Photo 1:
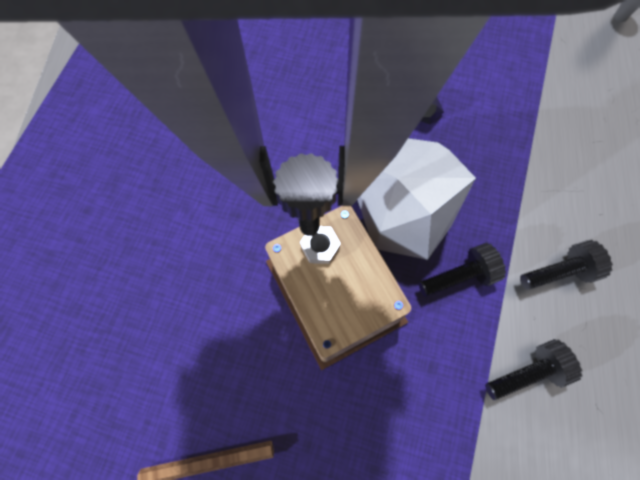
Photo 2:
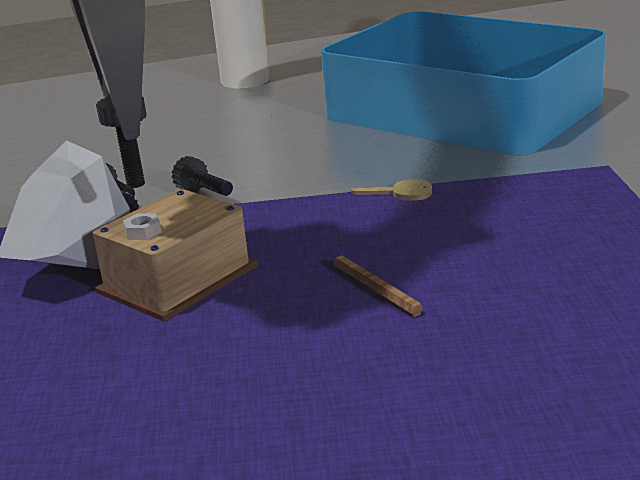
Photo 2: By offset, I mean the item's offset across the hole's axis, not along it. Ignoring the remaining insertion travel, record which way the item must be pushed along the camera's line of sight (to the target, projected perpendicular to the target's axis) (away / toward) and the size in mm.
Away, 4.6 mm

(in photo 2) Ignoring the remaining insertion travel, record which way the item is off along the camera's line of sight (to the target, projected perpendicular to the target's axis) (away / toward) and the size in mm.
Toward, 4.6 mm
